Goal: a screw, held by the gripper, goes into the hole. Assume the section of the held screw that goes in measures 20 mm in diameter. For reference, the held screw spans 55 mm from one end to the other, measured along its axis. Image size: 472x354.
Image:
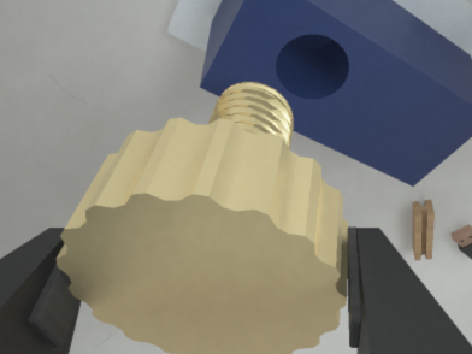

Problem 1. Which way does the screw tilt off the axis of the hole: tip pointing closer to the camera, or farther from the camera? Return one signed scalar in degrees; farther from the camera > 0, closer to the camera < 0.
7
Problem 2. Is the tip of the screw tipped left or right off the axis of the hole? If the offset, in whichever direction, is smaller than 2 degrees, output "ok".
right
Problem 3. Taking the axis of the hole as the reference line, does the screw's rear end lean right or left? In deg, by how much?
6 degrees left
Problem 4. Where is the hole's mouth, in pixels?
(312, 68)
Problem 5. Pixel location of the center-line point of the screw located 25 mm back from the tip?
(237, 181)
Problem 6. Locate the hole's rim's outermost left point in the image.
(275, 66)
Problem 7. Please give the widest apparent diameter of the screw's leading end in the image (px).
74
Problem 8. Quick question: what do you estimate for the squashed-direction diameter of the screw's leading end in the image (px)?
60
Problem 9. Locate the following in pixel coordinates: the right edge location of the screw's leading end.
(291, 119)
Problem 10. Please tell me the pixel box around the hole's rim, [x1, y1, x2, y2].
[275, 34, 349, 98]
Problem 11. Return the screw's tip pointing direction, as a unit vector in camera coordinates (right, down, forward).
[0.05, -0.75, 0.66]
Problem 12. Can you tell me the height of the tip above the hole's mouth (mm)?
19.5
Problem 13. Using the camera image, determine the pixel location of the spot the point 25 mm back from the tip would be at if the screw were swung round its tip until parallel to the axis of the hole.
(250, 191)
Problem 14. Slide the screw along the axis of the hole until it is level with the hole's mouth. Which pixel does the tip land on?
(258, 69)
